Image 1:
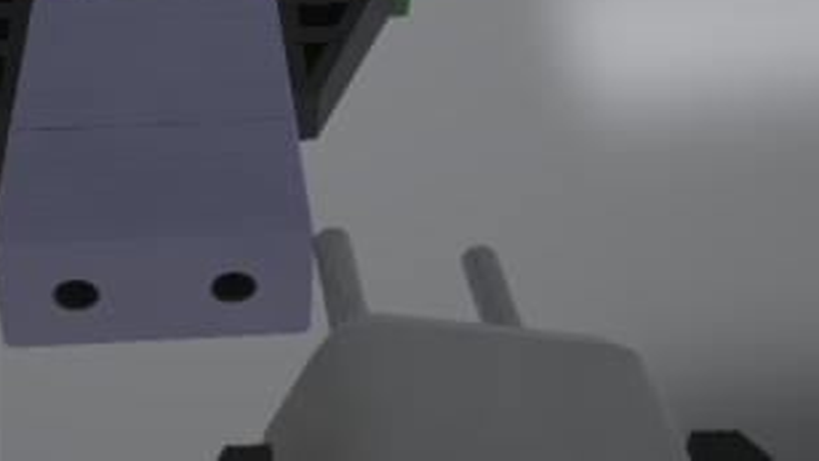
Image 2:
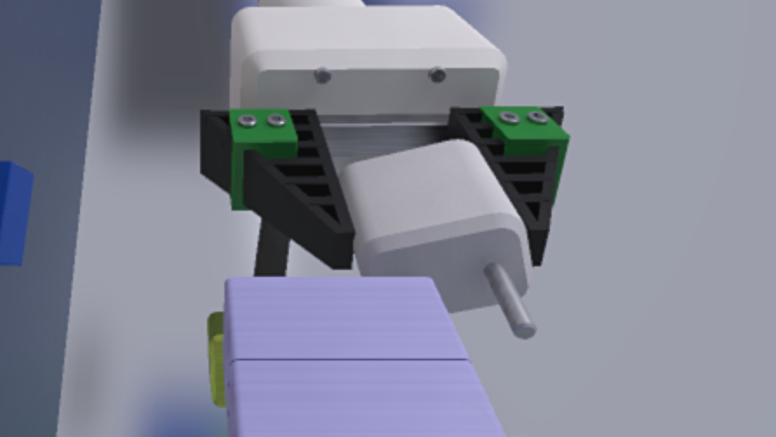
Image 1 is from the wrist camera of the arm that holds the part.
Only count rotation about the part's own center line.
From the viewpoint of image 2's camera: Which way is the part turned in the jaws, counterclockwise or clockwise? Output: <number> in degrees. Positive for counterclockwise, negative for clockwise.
19

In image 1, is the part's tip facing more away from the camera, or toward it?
away

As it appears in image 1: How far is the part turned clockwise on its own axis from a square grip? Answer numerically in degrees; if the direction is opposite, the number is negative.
19

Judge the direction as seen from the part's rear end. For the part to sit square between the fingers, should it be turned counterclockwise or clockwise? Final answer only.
counterclockwise

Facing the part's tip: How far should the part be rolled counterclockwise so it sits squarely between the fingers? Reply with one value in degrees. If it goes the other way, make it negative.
-19
